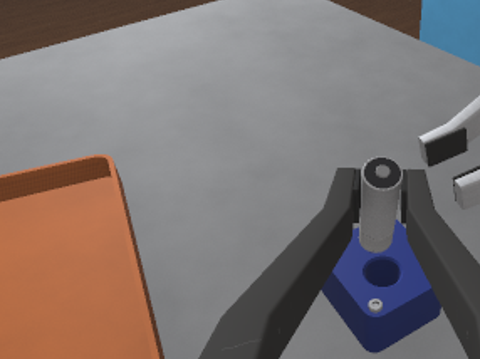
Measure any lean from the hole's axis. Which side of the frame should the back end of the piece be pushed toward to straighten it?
Left
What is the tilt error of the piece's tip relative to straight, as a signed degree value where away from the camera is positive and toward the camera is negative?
+17°
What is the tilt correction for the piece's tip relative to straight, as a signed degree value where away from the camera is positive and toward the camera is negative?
-17°
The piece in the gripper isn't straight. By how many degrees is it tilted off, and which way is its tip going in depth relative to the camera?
17°, tip away from the camera
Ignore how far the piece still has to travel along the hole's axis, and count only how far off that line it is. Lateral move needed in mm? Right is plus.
4 mm
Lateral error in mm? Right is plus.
-4 mm
